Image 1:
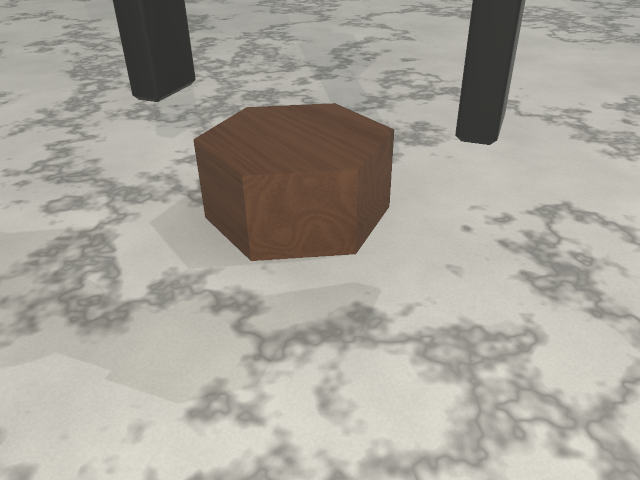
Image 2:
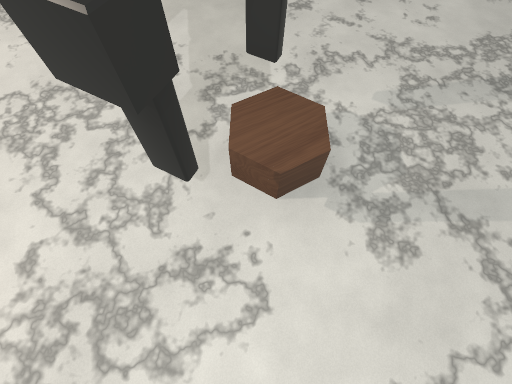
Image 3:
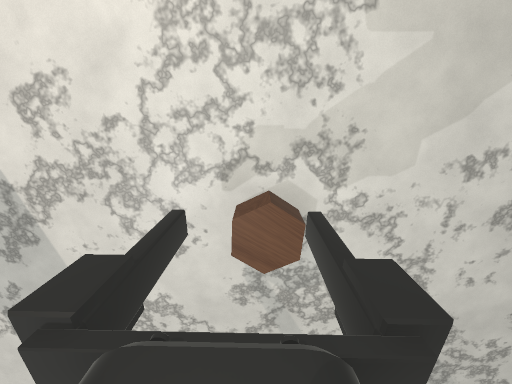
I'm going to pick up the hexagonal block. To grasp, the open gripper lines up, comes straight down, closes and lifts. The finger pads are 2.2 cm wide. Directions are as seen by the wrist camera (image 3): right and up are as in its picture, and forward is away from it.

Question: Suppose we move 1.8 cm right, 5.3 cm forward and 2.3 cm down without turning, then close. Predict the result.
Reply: It's held firmly, and lifts cleanly.

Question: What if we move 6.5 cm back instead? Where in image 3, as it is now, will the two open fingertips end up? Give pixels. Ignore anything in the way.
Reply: (130, 247) and (347, 250)

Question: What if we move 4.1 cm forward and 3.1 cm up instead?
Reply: (203, 182) and (295, 183)

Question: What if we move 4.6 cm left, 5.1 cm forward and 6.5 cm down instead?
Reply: (159, 279) and (246, 280)

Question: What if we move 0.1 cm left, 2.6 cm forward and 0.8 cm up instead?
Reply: (196, 208) and (296, 209)

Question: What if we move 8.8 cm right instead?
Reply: (306, 222) and (426, 223)

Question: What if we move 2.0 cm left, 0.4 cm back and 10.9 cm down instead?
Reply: (157, 374) and (279, 377)
